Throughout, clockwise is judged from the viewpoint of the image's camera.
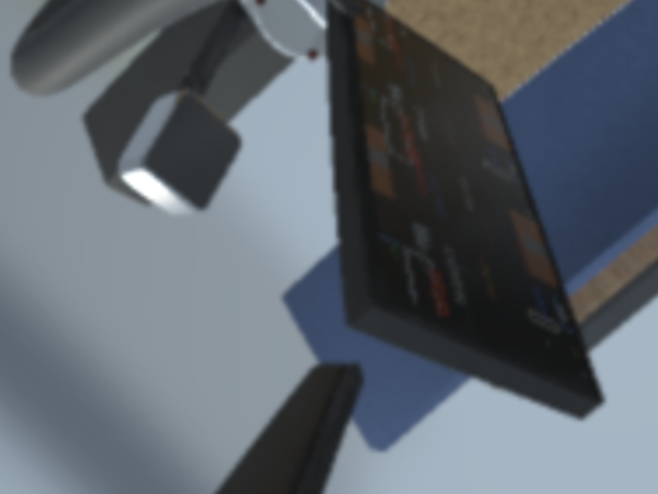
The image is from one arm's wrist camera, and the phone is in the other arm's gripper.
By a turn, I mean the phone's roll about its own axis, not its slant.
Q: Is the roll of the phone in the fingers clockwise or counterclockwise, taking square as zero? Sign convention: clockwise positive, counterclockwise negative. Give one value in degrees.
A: -15
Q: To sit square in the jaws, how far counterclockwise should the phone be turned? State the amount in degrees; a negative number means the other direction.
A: -15
